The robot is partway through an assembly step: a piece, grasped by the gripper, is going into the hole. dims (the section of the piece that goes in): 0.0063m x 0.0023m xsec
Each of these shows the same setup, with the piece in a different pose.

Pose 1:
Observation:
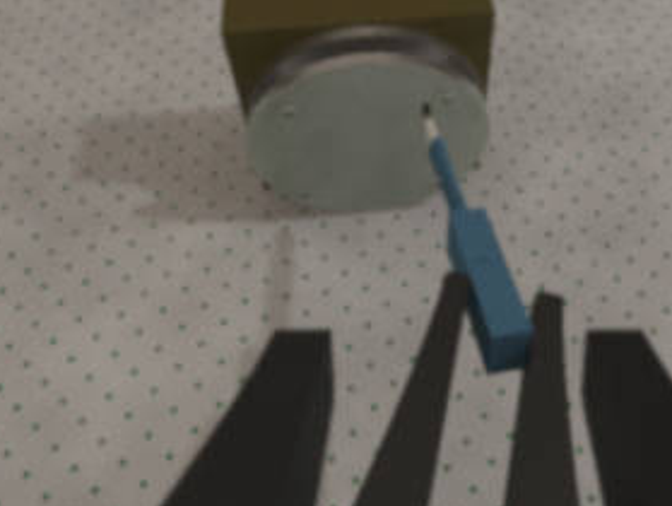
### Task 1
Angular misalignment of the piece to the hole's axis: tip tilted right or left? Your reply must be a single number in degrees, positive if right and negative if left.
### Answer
-7
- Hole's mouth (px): (426, 110)
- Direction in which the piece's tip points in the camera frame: [-0.24, -0.59, 0.77]

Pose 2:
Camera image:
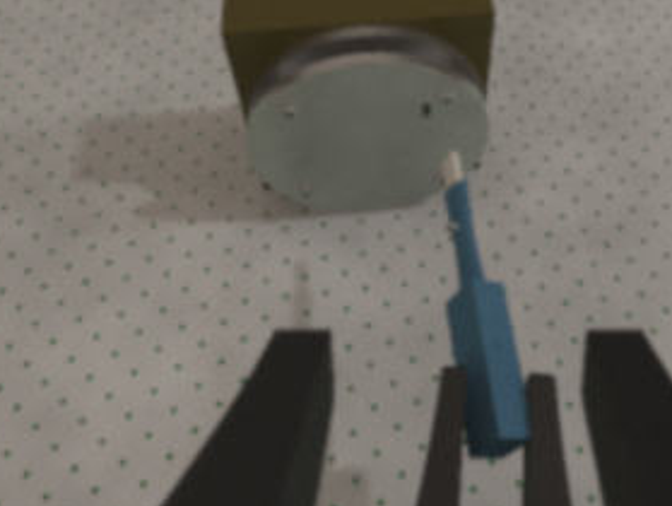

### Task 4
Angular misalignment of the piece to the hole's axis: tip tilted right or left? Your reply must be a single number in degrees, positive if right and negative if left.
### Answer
0
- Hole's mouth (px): (426, 110)
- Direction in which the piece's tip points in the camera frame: [-0.14, -0.77, 0.63]

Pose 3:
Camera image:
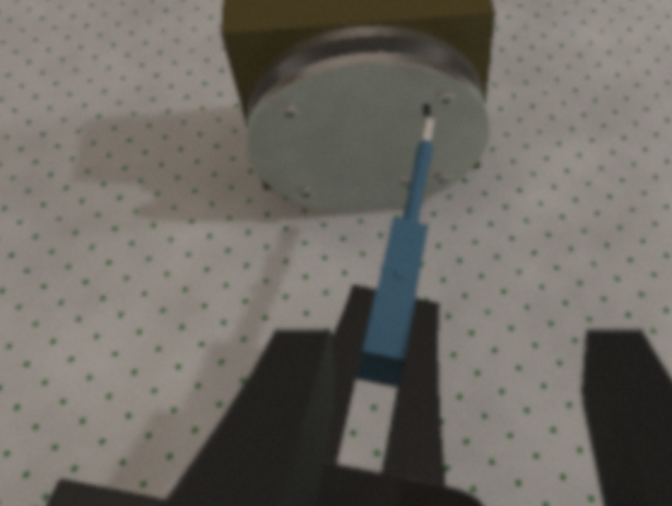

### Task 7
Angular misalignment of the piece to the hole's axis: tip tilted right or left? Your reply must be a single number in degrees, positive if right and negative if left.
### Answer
+14
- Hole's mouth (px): (426, 110)
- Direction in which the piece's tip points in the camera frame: [0.12, -0.67, 0.73]

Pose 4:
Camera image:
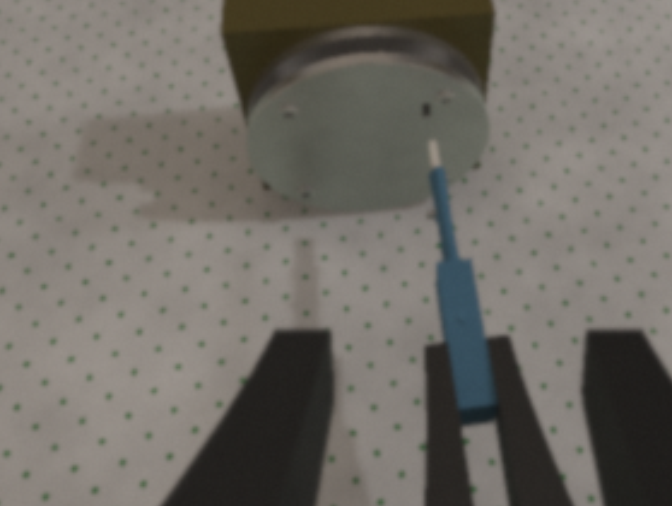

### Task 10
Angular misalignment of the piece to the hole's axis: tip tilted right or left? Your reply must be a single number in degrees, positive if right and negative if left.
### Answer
0
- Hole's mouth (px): (426, 110)
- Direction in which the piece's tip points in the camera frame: [-0.14, -0.77, 0.63]

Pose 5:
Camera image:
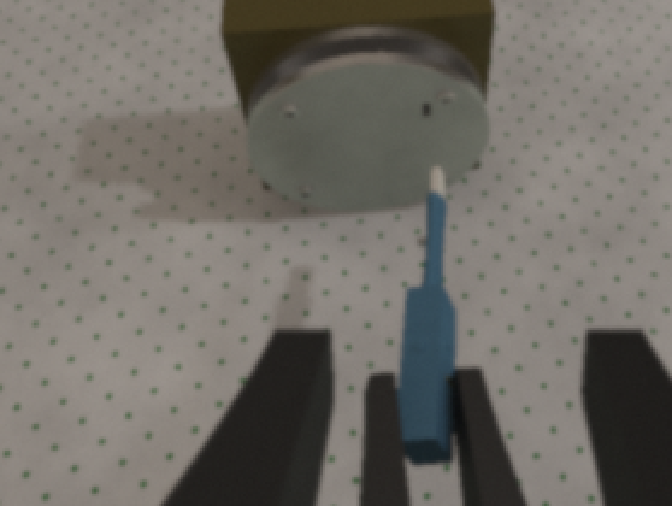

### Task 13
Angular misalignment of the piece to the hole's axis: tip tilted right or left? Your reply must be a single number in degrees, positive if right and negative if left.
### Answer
+9
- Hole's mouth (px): (426, 110)
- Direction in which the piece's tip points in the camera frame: [0.03, -0.70, 0.72]

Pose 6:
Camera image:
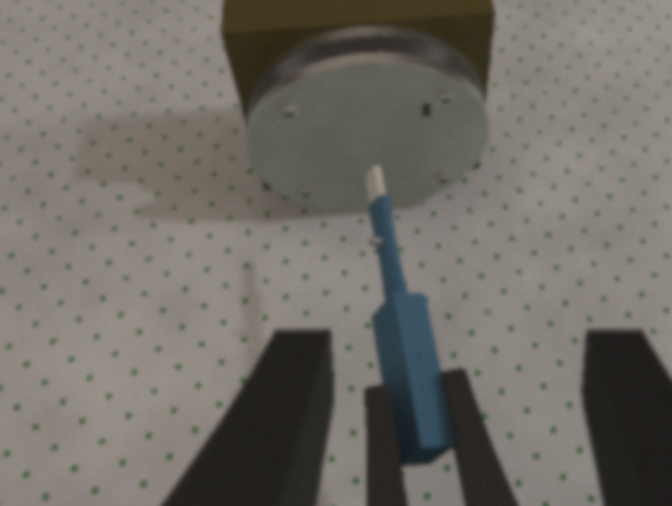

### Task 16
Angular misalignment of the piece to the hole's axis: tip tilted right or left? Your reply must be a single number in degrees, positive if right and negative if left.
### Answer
-4
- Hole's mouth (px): (426, 110)
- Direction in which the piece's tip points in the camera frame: [-0.21, -0.77, 0.60]

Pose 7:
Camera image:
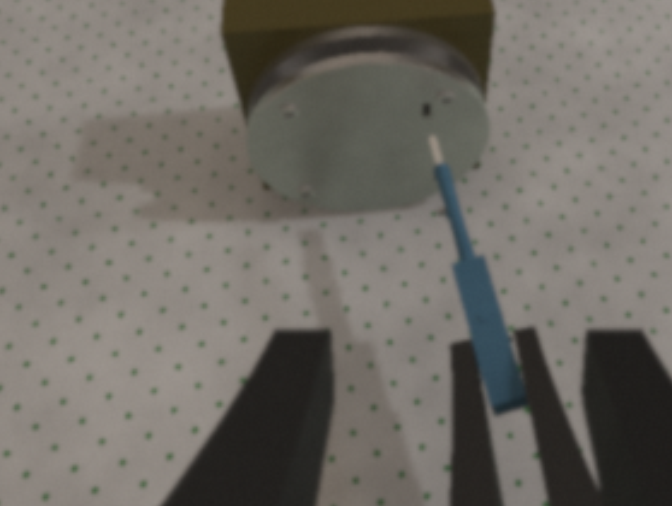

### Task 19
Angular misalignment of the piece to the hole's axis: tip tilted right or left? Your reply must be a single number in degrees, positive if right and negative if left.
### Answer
-6
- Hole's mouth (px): (426, 110)
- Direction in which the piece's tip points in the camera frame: [-0.25, -0.81, 0.53]
